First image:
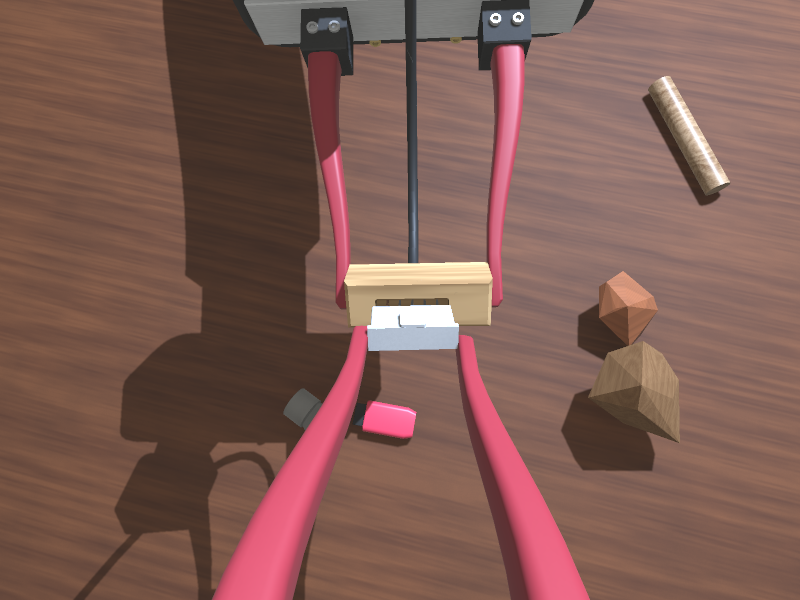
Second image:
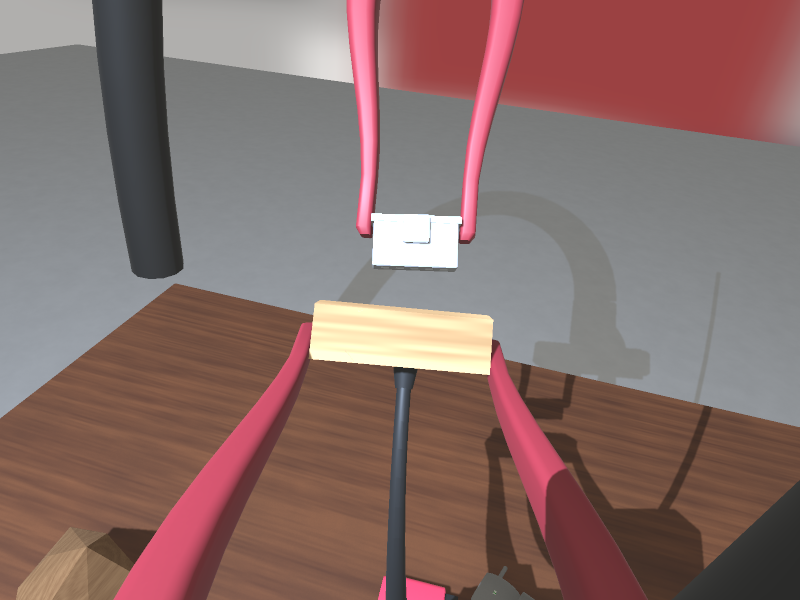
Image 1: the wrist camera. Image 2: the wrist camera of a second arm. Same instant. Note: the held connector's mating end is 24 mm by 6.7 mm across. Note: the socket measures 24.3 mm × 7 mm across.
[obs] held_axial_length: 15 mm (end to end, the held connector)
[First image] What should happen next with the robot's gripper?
Swing the held connector's back end 3° left, pivoting on its leading end. Move the held connector 3.5 mm away from the camera. Then slide it straight in.

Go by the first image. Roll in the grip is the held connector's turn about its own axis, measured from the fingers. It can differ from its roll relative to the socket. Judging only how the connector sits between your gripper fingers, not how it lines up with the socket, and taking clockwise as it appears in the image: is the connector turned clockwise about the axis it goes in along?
No

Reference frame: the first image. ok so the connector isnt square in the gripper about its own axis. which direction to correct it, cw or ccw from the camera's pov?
cw
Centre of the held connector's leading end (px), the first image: (411, 315)
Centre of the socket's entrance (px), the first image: (412, 308)
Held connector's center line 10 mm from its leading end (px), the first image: (412, 330)
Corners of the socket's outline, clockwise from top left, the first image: (374, 299), (449, 298), (448, 317), (376, 318)
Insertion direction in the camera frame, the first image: [0.04, -0.42, 0.91]
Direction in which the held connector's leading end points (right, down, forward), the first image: [-0.02, -0.42, 0.91]
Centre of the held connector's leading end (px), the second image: (414, 268)
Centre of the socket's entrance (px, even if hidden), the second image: (410, 311)
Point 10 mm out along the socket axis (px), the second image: (413, 277)
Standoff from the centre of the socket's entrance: 11.9 mm
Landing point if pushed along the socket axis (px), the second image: (411, 310)
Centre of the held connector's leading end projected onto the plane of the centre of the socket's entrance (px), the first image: (411, 298)
